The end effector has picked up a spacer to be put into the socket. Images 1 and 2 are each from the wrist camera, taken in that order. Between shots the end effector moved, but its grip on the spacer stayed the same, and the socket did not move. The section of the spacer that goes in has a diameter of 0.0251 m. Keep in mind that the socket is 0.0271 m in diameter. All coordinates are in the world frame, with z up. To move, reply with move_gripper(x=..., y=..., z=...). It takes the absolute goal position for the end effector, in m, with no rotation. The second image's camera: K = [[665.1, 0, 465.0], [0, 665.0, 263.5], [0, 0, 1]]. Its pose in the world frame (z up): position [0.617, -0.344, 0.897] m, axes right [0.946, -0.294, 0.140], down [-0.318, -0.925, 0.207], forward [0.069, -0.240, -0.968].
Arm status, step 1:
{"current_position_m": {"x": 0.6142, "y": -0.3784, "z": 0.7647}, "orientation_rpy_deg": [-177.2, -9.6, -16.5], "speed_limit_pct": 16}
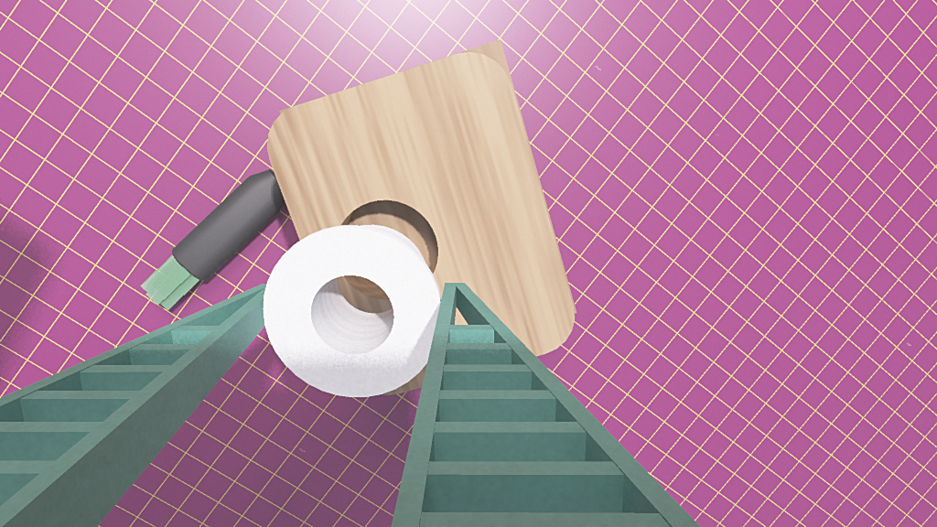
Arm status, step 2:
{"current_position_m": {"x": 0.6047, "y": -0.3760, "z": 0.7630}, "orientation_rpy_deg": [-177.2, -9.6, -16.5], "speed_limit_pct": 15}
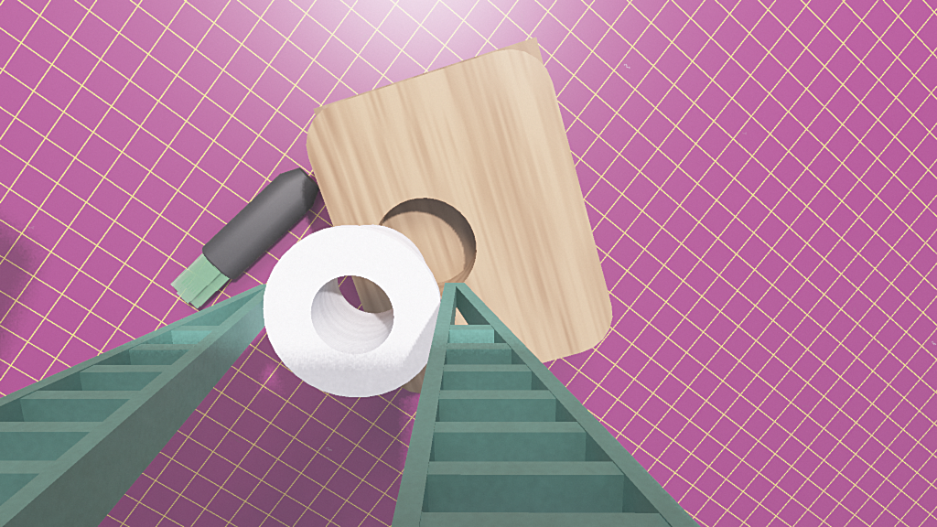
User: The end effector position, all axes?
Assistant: {"x": 0.6047, "y": -0.3760, "z": 0.7630}
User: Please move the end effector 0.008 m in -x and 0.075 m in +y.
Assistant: move_gripper(x=0.5967, y=-0.3010, z=0.7630)
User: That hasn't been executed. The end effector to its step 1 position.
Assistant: move_gripper(x=0.6142, y=-0.3784, z=0.7647)
